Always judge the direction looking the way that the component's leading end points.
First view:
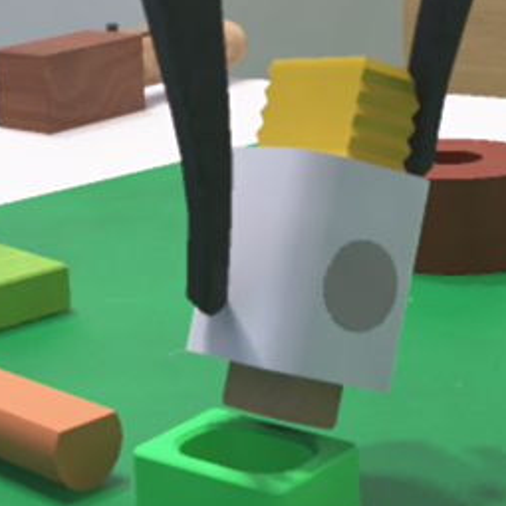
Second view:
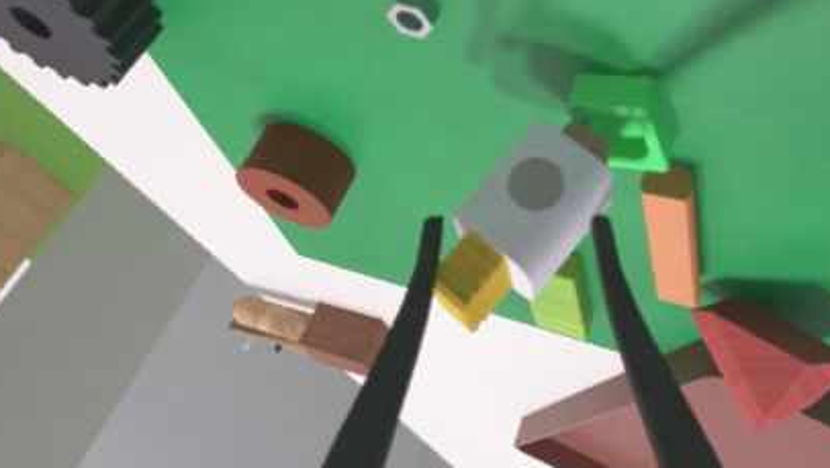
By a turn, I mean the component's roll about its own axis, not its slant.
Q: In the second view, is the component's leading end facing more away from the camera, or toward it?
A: away
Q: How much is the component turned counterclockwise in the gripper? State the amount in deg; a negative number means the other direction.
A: 4
